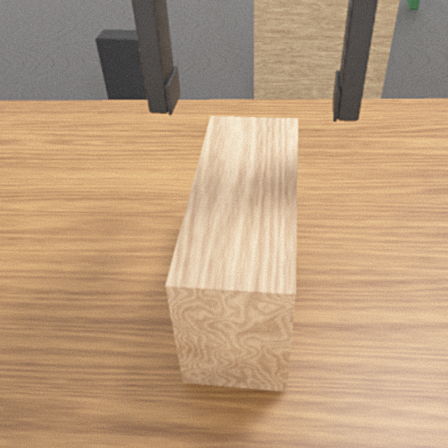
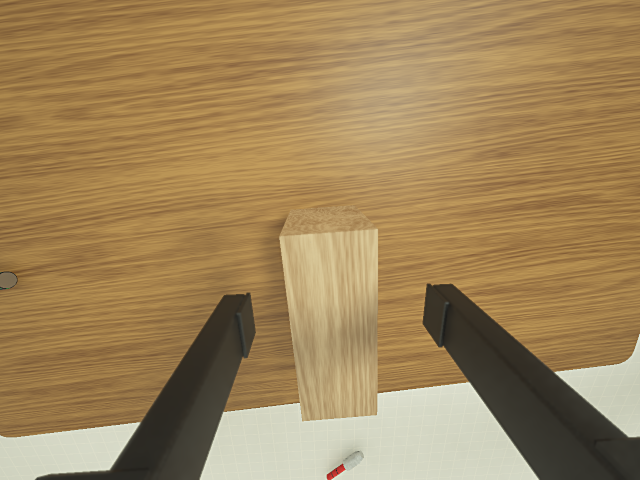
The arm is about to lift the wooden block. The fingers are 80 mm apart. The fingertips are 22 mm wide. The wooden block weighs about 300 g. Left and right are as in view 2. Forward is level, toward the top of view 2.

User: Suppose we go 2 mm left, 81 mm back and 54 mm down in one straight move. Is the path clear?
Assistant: Yes.
